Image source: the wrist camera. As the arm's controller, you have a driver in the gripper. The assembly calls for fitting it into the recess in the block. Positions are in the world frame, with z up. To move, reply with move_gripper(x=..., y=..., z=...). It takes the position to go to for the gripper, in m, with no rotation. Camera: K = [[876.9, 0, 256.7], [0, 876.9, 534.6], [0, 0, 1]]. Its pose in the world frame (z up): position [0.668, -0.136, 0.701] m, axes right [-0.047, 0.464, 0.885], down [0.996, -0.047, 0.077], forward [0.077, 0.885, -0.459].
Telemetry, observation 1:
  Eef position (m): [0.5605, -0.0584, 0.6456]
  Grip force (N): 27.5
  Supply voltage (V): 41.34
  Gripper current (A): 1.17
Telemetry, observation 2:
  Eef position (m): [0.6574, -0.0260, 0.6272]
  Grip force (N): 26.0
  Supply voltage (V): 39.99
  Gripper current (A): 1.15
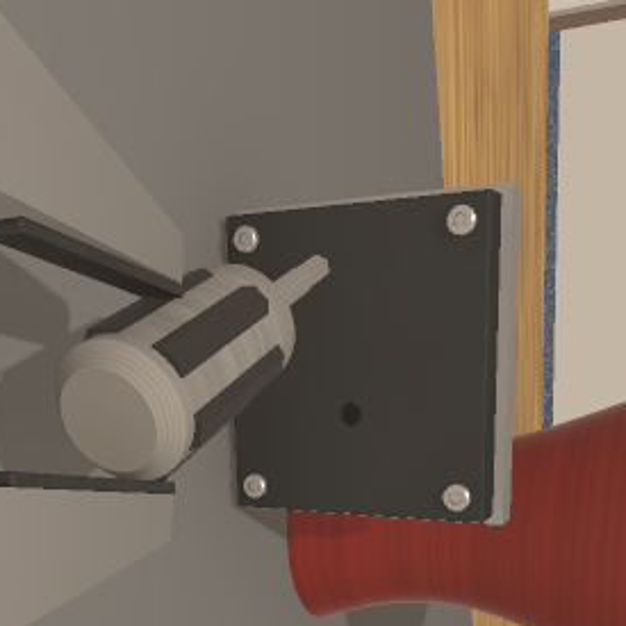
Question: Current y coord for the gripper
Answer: -0.0260
